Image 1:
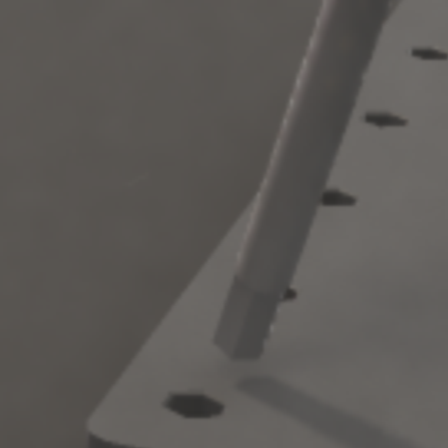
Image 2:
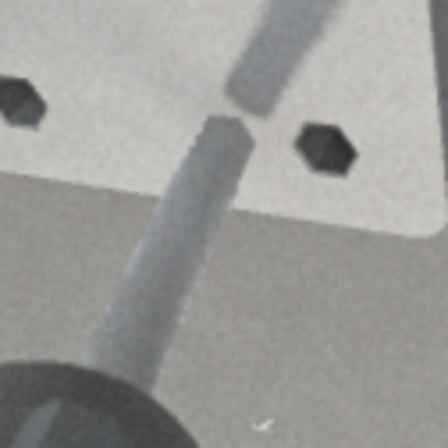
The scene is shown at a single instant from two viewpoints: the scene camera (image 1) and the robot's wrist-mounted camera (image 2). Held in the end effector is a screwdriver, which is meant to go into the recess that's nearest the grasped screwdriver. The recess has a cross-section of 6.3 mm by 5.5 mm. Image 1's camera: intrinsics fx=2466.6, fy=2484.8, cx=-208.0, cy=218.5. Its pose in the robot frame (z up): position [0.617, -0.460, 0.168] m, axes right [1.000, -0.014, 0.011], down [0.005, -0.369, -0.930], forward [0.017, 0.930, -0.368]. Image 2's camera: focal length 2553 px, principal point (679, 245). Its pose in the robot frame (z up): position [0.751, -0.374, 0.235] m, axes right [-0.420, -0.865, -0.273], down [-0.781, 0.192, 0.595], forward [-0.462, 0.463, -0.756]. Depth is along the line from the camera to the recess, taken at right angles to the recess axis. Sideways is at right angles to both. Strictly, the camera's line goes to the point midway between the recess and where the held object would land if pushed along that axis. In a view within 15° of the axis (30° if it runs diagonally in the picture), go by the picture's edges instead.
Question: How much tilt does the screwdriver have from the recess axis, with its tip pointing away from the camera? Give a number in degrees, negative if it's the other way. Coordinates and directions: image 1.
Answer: 19
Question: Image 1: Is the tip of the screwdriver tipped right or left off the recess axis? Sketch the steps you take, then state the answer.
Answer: Tip at (238, 345)
30 mm back along its center line: (317, 118)
If it were straight, that would be at (262, 63)
The difference has a component of 57.5 px right
At about 10.63 px/mm, that's 57.5 / 10.63 = 5.4 mm
Its back end leans asin(5.4 / 30) = 10° that way, so its tip points left
So: left
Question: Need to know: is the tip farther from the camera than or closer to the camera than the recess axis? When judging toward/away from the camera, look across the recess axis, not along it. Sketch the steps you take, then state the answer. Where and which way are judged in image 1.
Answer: Image 1: tip at (238, 345), recess at (195, 404)
Image 2: tip at (225, 140), recess at (325, 150)
Let g be the gap along the axis, d the offset away from image 1's camera, and s the offset to the right in image 1
s ≈ 3.8 mm
In image 1 it looks 6.3 mm out along the axis: 0.9 g + 0.43 d = 6.3
In image 2 it looks -8.0 mm across the axis (right is positive): -0.71 d - 0.71 s = -8.0
Solving: g = 3.4 mm, d = 7.5 mm
So: farther
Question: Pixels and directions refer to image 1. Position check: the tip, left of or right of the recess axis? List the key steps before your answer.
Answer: Tip at (238, 345), recess at (195, 404)
Gap along the axis ≈ 3.4 mm
Pushed straight in, it lands at (235, 375)
Its miss has a component of 38.2 px right
Scale that way ≈ 10.02 px/mm
Offset = 38.2 / 10.02 = 3.8 mm
So: right
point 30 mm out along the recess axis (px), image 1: (217, 118)
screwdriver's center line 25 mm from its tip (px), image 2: (174, 250)
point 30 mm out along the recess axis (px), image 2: (189, 353)
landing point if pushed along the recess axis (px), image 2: (240, 119)
